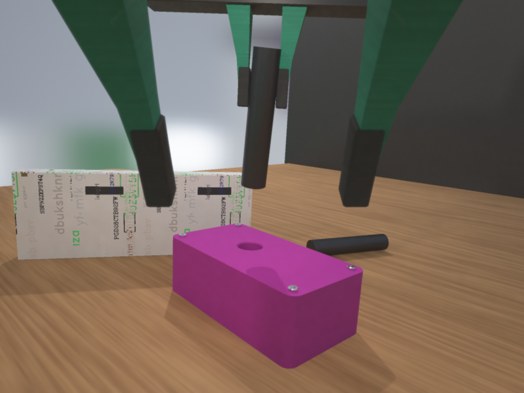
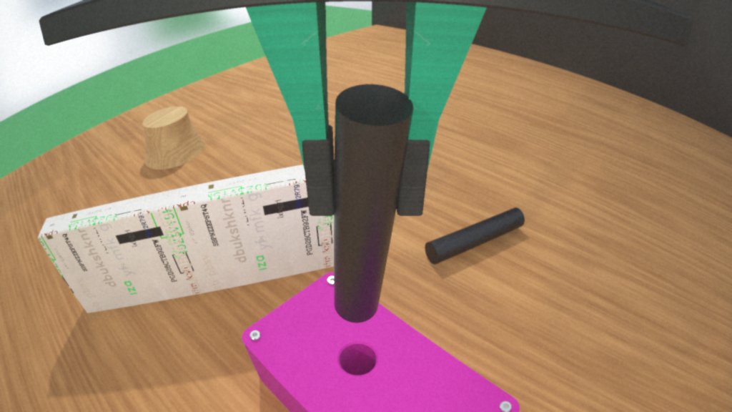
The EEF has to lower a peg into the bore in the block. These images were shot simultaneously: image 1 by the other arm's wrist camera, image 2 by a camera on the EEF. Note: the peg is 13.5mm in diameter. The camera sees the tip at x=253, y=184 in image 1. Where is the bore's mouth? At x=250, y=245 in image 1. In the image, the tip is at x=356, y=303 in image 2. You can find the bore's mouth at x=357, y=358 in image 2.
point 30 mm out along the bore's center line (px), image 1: x=252, y=193
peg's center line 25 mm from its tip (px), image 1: x=258, y=139
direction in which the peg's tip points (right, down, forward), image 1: [-0.10, 0.93, 0.35]
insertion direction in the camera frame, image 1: [-0.05, 0.98, 0.20]
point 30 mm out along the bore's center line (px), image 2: x=356, y=311
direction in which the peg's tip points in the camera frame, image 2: [-0.06, 0.68, 0.73]
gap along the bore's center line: 34 mm
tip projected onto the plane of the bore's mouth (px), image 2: x=358, y=358
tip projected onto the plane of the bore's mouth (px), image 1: x=250, y=245

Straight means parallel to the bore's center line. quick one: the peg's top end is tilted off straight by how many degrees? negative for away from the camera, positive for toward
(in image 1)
+9.2°

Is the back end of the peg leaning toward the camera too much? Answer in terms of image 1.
Yes

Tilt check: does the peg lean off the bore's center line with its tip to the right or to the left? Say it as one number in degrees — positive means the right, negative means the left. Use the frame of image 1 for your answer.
-2.9

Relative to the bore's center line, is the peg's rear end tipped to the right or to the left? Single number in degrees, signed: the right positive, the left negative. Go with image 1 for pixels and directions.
+2.9

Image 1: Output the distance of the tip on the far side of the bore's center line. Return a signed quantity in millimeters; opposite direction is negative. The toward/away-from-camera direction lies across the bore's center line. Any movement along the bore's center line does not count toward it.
0

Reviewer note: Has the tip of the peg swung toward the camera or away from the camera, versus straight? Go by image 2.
The tip has swung 9.1° away from the camera.

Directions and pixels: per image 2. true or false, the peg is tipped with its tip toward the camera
false
